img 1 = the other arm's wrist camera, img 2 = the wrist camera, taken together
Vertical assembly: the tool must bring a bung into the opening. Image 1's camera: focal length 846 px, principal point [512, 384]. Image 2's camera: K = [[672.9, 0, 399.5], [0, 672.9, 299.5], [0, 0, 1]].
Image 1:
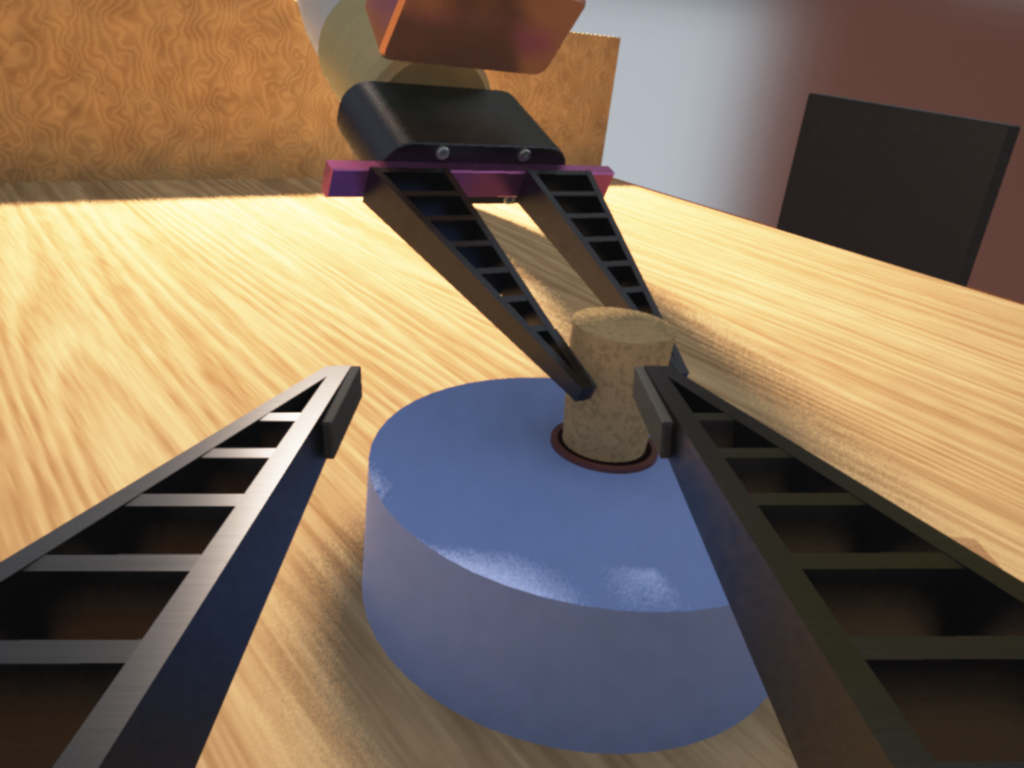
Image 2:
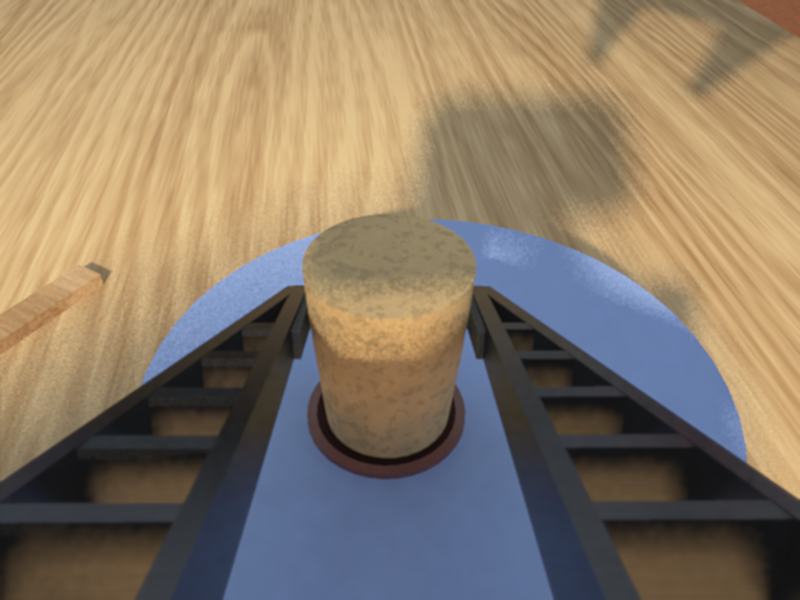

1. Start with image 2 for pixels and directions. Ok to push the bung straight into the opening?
Yes. It's lined up and straight, so push it straight in.
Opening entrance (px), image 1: [604, 442]
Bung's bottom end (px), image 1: [603, 441]
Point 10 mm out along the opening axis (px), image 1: [609, 413]
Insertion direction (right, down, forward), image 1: [-0.11, 0.91, 0.40]
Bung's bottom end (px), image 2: [387, 407]
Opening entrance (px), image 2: [386, 408]
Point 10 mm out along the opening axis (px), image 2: [386, 375]
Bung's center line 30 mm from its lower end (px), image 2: [388, 300]
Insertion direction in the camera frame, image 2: [-0.02, 0.77, 0.64]
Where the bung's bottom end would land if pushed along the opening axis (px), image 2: [387, 408]
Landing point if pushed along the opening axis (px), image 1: [603, 442]
